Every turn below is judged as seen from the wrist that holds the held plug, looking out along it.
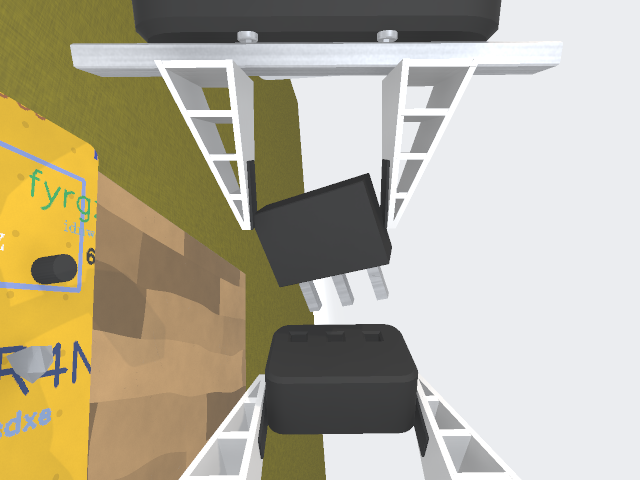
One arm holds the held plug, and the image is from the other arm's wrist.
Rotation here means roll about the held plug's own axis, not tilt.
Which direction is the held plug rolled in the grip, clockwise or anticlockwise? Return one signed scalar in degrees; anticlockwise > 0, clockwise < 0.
-16
